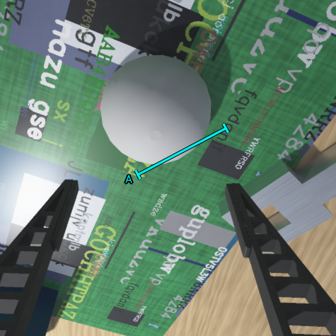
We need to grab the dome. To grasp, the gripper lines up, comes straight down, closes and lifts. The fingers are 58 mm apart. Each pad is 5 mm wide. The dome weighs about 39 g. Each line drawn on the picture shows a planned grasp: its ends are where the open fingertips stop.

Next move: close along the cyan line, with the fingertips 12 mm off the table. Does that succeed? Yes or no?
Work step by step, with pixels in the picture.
Open fingertips: (137, 174) and (225, 128)
Way in: clear.
The fingers overlap it by 9 mm from their tips.
They only catch its edge, so the first finger pushes it aside.
Answer: No
